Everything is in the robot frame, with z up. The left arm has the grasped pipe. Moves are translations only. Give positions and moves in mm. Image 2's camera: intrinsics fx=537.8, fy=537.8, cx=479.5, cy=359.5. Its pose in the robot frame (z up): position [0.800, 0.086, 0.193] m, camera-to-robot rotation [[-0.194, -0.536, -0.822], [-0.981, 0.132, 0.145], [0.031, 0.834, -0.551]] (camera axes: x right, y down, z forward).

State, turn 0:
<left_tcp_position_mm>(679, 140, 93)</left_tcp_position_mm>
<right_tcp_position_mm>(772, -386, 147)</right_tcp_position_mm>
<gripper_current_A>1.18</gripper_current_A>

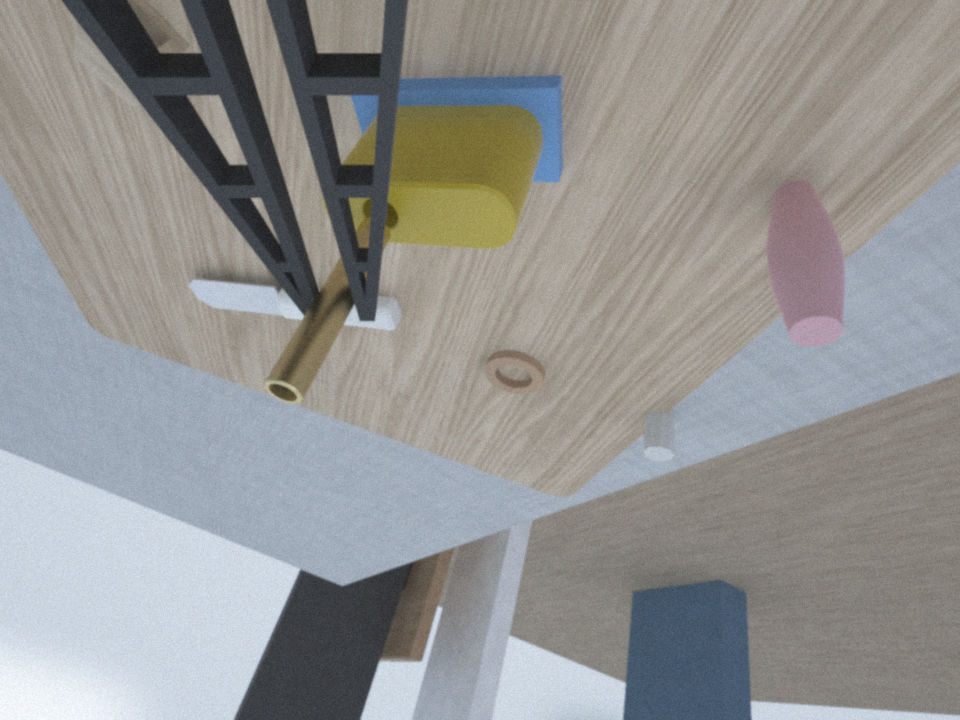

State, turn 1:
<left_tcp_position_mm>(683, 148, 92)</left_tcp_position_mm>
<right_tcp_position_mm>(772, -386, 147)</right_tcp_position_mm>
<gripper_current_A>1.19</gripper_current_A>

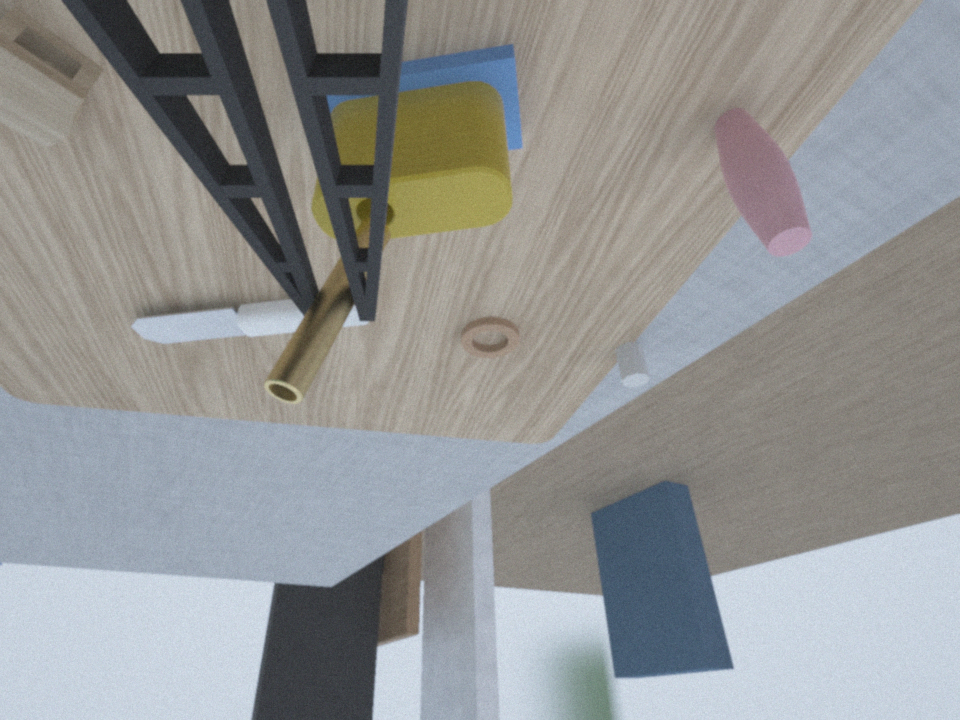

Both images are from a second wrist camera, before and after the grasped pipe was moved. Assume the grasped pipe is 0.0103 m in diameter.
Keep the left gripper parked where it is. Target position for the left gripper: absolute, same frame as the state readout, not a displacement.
(683, 148, 92)

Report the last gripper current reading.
1.19 A
